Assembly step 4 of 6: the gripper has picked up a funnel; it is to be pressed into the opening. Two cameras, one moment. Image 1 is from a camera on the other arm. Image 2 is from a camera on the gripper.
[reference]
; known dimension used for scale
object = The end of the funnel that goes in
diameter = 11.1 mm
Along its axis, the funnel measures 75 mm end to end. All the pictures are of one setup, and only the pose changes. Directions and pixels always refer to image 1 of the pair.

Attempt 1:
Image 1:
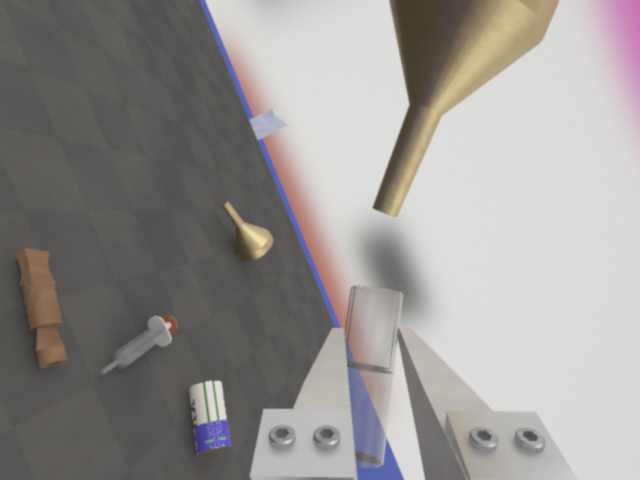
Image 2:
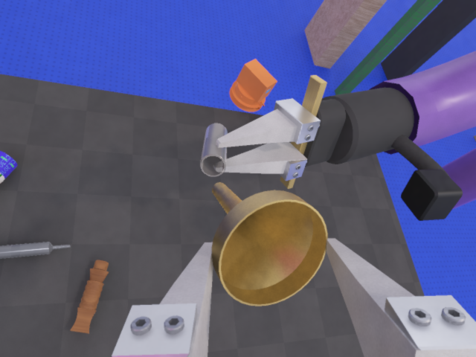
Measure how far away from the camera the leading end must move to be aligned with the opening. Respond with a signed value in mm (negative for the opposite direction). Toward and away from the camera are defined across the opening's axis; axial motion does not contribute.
+5.2
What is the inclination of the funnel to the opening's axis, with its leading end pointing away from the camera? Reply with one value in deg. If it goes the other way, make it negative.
+18
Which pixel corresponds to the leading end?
(384, 212)

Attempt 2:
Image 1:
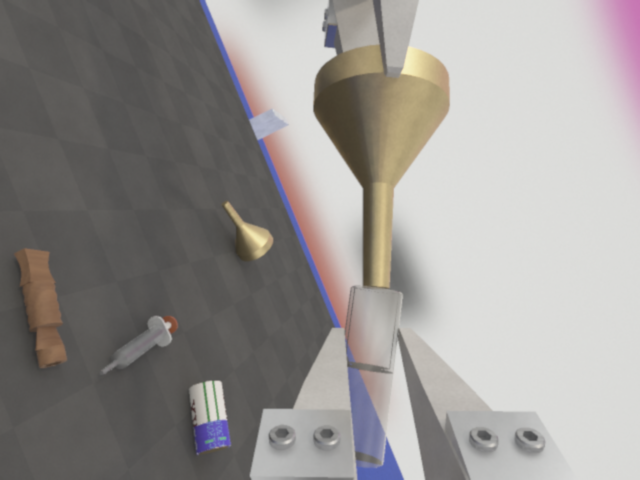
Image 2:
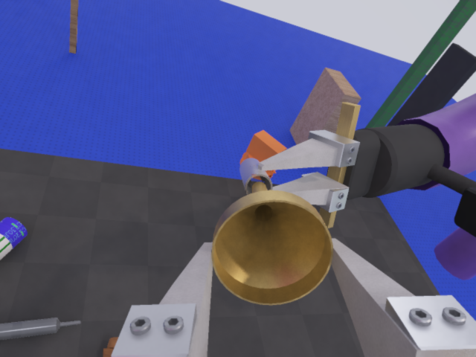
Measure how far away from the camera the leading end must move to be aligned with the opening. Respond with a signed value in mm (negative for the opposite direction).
+0.1
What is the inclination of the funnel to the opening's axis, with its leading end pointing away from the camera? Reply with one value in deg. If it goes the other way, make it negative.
-2
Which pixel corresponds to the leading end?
(375, 287)

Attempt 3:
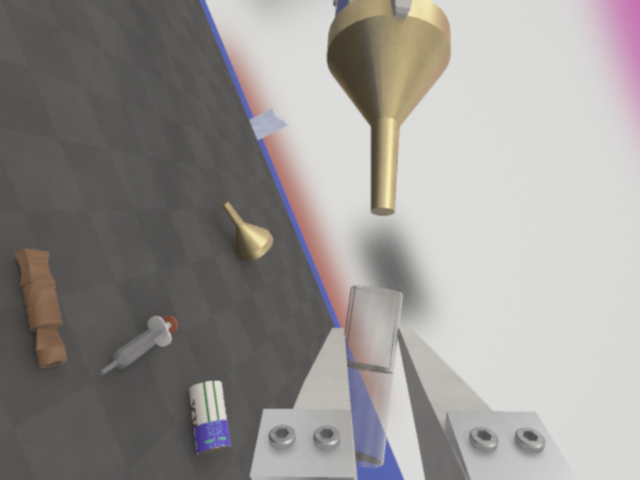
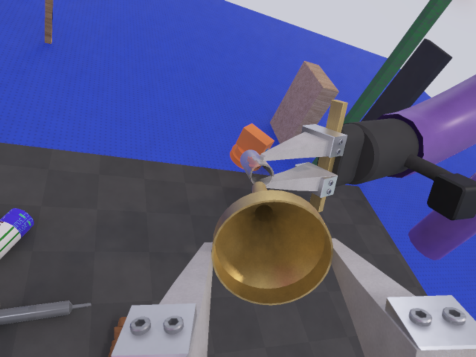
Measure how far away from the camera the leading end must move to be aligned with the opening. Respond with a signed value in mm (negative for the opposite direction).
-7.3
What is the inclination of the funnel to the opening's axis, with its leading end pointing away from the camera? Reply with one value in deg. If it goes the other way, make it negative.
-5
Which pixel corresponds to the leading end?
(382, 211)

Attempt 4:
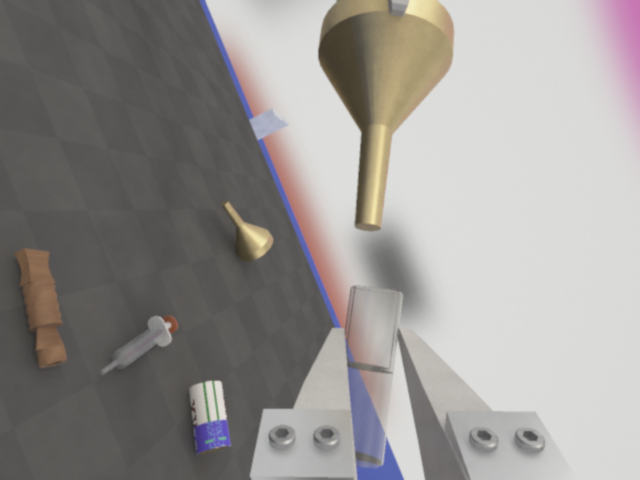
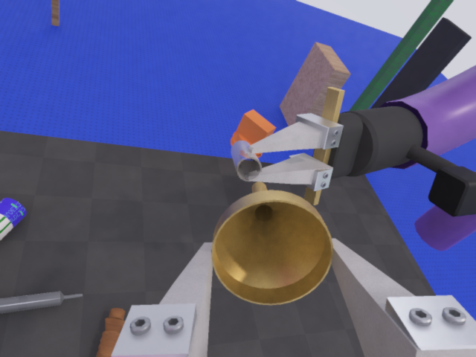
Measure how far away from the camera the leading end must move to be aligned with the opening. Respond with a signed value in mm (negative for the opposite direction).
+4.7
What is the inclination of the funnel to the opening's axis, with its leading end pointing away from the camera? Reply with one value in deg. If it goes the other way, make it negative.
-4
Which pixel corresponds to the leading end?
(367, 227)
